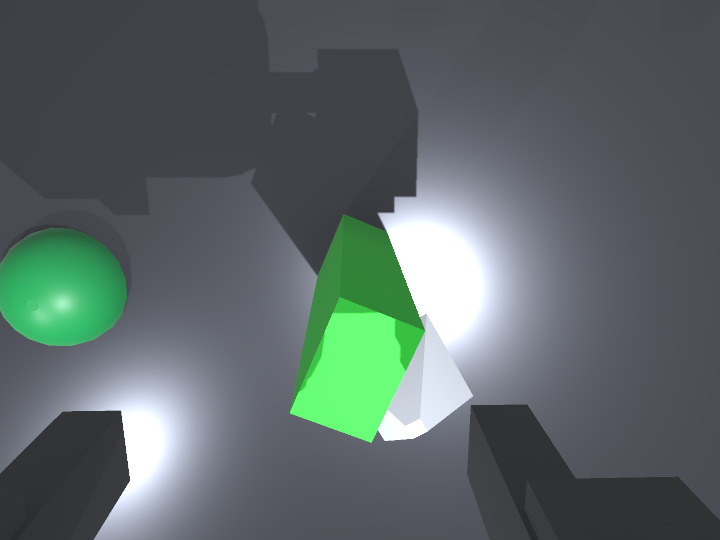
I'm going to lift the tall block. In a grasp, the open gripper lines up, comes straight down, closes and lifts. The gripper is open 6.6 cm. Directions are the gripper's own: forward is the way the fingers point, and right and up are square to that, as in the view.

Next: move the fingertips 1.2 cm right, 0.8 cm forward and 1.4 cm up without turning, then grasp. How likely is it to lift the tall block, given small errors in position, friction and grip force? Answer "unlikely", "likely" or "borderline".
likely

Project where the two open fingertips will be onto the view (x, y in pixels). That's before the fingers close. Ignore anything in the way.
(194, 360) and (519, 356)

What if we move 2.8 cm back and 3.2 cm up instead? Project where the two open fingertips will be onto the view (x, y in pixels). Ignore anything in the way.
(10, 342) and (526, 336)

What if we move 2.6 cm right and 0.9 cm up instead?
(262, 396) and (606, 391)

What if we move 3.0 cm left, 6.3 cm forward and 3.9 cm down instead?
(126, 441) and (329, 437)
